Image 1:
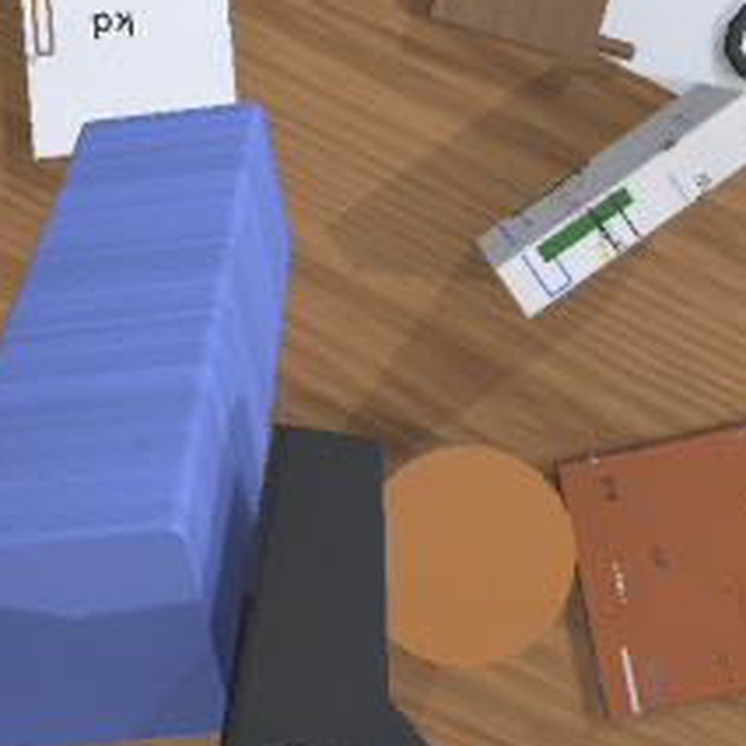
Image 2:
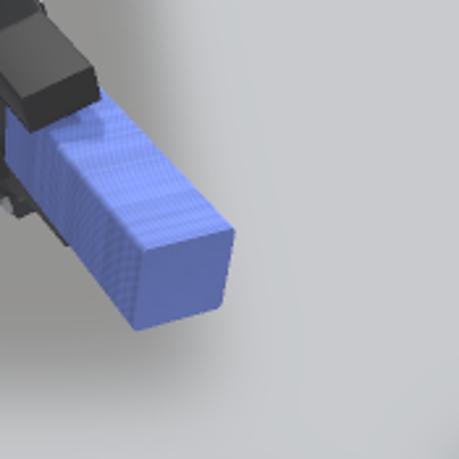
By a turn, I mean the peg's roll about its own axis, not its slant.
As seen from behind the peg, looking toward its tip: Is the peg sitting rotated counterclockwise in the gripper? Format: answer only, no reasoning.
yes
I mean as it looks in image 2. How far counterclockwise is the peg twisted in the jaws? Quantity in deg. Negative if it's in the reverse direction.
-17
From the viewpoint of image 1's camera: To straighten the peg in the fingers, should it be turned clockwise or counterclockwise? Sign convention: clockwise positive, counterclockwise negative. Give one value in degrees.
17
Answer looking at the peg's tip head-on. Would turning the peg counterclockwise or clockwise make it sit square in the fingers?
counterclockwise
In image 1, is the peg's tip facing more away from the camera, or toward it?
away
